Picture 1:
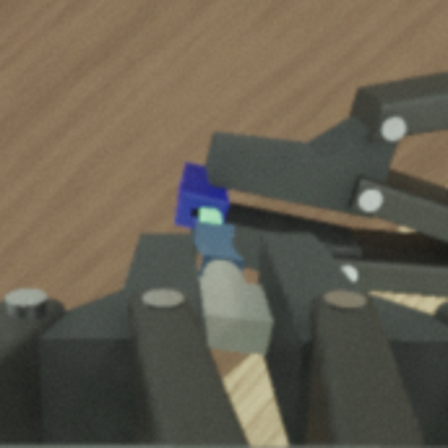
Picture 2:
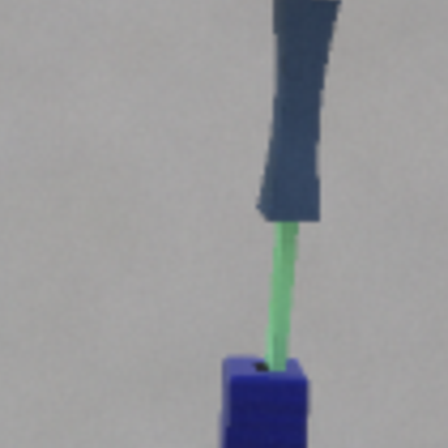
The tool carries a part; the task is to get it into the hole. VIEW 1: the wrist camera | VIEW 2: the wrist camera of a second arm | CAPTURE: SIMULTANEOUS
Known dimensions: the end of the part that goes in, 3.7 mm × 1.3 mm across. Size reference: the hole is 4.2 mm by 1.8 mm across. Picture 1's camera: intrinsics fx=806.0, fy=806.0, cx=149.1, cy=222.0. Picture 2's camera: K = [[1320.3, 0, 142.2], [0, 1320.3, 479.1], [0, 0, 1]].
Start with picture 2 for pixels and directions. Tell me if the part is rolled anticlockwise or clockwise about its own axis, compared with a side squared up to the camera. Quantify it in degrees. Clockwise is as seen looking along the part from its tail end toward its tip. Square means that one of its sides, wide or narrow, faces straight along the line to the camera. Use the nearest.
Hard to tell from this view: probably between 14° clockwise and 33° anticlockwise. I'd look again from closer, or from another side.
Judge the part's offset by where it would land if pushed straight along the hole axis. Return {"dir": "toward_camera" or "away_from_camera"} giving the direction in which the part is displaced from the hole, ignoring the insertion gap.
{"dir": "toward_camera"}
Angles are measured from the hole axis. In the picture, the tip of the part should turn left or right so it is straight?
right
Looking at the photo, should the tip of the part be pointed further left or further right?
It should be pointed further right.
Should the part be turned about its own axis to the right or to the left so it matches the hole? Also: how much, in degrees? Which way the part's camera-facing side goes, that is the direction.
Hard to tell from this view: probably between 24° left and 9° right. A closer look or another angle would help.
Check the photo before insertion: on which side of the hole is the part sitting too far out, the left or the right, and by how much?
The right, 0.9 mm
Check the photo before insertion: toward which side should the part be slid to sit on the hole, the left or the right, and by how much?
The left, 0.9 mm
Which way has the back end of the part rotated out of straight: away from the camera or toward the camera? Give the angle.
Toward the camera, 3°
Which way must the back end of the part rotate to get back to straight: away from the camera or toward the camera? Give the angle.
Away from the camera, 3°
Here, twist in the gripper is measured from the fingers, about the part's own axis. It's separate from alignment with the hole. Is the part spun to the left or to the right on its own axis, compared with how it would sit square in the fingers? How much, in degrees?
Can't tell exactly from this view: probably between 34° left and 1° left. I'd look again from closer, or from another side.
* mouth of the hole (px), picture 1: (201, 214)
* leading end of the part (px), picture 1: (208, 212)
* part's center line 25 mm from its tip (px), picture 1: (218, 257)
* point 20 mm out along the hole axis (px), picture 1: (200, 250)
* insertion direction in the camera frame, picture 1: [0.07, -0.32, 0.94]
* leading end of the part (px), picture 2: (275, 366)
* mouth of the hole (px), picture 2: (265, 366)
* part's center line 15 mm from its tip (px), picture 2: (289, 194)
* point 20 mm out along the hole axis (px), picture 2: (276, 135)
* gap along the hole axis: 0.3 mm
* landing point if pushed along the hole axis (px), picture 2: (275, 369)
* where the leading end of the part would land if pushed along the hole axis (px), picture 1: (208, 211)
